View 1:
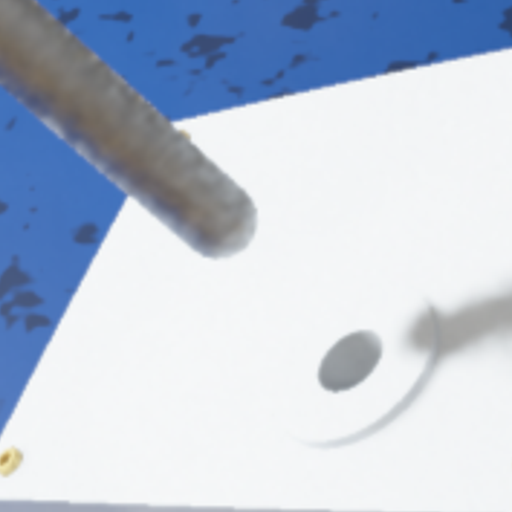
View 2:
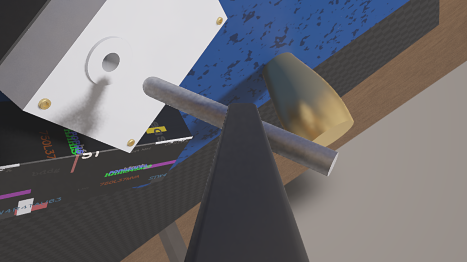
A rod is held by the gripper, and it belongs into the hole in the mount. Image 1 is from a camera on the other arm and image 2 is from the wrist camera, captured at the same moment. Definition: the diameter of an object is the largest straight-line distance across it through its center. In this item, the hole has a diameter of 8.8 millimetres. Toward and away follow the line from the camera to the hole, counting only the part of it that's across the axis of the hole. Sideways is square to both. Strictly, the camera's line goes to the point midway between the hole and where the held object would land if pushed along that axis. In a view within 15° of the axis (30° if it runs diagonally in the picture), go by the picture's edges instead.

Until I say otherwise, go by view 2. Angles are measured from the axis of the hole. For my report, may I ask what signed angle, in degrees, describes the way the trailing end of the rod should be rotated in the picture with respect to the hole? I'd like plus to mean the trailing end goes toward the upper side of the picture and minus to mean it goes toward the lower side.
-8°

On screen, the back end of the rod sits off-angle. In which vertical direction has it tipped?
Up

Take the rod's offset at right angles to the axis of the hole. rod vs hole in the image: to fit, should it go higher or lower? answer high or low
low

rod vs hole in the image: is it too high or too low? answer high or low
high

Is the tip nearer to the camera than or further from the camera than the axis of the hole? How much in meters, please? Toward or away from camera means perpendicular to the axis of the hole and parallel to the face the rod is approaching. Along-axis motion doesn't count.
0.001 m further
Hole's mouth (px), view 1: [350, 360]
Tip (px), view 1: [244, 243]
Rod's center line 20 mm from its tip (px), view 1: [107, 121]
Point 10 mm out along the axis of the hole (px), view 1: [301, 306]
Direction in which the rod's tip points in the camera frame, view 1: [0.62, 0.54, 0.57]
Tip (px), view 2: [145, 83]
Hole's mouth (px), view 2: [111, 62]
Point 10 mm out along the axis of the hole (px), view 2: [126, 72]
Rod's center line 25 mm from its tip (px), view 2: [196, 105]
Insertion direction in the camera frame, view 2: [-0.77, -0.50, 0.38]
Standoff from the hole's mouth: 0.020 m
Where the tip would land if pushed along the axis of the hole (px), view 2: [112, 61]
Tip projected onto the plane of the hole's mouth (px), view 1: [347, 356]

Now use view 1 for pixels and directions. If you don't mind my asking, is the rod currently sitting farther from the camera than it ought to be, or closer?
farther
